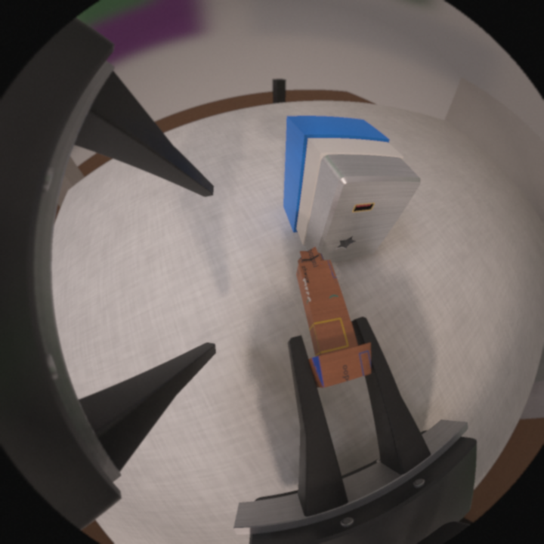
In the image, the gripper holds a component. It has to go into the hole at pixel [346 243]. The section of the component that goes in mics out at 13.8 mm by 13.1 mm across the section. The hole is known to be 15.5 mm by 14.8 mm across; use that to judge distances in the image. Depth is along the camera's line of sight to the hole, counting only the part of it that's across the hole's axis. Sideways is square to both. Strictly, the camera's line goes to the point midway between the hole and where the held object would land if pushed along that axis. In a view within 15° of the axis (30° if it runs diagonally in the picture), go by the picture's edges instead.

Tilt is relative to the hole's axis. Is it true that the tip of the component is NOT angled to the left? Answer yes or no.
yes
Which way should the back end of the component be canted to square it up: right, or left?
It should be canted right.
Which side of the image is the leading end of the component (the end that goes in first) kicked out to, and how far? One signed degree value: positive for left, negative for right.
-2°
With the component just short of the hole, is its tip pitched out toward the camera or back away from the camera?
Back away from the camera
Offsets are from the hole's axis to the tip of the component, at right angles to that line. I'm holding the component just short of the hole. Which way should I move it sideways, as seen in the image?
Right.
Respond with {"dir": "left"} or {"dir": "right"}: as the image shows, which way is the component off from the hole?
{"dir": "left"}
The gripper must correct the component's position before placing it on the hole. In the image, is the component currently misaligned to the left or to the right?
To the left
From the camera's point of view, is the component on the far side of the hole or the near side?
The near side
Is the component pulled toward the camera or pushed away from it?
pulled
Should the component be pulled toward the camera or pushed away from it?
pushed
